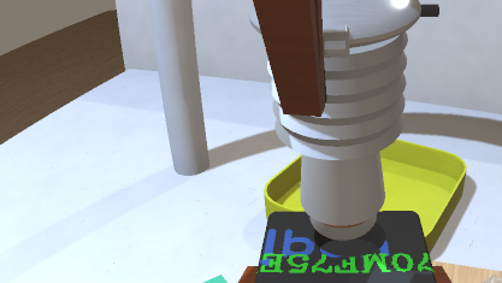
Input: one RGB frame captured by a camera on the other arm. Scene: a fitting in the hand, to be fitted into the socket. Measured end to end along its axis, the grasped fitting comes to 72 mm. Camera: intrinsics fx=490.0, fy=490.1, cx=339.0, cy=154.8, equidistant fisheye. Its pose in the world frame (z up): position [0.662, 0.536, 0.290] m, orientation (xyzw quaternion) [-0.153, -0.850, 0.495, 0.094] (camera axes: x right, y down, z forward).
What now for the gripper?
Swing the fitting's back end 13° away from the camera, pivoting on its tip. Move the fitting 2.0 mm right and 1.8 mm away from the camera. Then push it straight in.

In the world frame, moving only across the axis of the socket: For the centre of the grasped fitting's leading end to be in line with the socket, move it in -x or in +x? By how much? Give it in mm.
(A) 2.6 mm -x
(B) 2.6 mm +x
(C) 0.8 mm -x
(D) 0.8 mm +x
A

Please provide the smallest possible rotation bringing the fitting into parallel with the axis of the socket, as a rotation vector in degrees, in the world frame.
[11, -6, 0]

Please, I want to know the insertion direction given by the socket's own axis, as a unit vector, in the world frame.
[0.02, 0.07, -1.00]

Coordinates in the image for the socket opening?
(349, 235)

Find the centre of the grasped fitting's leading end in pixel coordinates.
(343, 216)

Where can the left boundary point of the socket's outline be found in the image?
(313, 234)

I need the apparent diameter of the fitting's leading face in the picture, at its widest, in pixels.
63 px

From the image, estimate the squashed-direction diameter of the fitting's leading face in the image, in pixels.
45 px

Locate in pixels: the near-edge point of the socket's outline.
(349, 257)

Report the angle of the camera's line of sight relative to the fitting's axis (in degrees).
44°

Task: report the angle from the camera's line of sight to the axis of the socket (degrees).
55°

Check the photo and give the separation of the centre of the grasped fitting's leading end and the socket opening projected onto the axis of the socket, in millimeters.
8.2 mm

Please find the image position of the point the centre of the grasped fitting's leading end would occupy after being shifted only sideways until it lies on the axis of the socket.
(350, 213)

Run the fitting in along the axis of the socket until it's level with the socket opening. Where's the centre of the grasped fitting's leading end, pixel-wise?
(343, 238)

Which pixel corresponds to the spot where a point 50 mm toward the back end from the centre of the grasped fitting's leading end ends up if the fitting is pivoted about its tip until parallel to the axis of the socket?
(344, 56)
